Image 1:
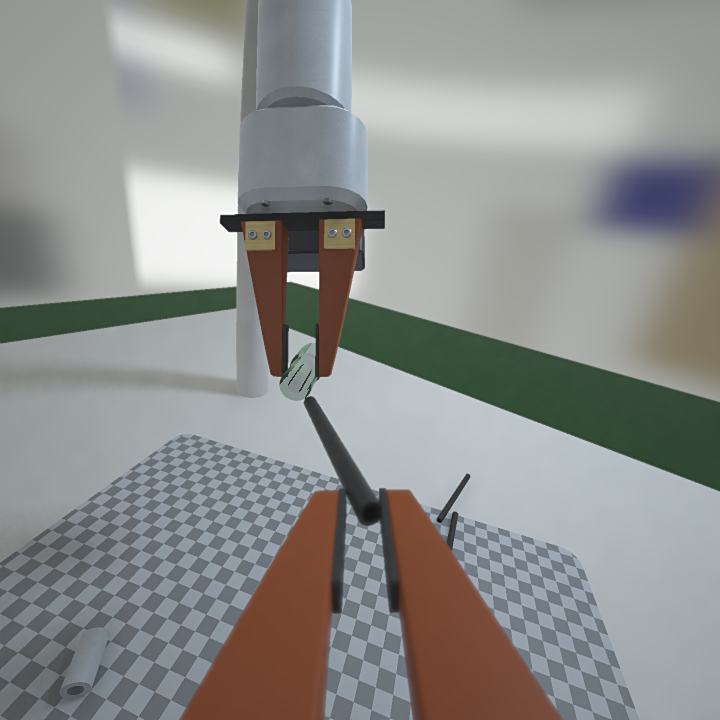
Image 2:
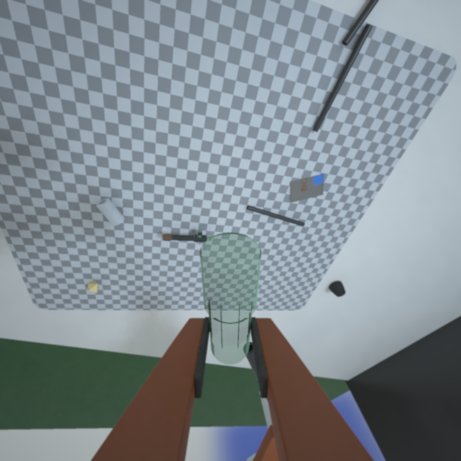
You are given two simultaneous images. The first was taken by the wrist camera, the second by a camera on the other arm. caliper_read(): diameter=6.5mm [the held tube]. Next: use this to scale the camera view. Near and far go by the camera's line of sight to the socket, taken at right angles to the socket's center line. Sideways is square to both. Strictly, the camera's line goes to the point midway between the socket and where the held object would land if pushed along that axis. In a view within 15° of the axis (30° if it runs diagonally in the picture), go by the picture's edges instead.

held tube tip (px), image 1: (310, 402)
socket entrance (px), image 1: (295, 386)
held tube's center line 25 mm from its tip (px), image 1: (318, 418)
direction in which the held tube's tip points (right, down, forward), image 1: [-0.28, -0.16, 0.95]
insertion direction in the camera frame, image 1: [0.06, -0.29, 0.96]
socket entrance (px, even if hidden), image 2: (229, 345)
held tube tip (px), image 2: (249, 347)
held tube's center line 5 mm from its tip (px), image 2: (252, 354)
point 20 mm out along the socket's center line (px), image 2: (229, 368)
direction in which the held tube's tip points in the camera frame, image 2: [-0.34, -0.86, -0.37]
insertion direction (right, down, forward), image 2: [0.00, -0.86, -0.51]
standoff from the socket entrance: 10 mm
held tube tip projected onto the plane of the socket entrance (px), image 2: (250, 335)
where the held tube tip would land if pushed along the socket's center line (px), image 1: (313, 394)
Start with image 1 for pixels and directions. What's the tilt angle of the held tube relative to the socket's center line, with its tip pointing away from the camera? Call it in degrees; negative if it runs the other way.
16
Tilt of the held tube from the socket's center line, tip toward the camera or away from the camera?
away
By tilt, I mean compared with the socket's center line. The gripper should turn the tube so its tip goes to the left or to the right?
So the tip goes to the right.
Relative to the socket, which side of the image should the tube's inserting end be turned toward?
Right
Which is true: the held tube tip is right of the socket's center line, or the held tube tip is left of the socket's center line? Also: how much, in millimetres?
right, 11 mm
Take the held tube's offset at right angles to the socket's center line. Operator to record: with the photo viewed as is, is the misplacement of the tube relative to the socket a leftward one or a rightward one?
Rightward
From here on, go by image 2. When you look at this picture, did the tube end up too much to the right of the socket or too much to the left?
right
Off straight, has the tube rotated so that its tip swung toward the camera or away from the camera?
Away from the camera
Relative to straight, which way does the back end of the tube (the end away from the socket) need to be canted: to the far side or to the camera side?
Far side
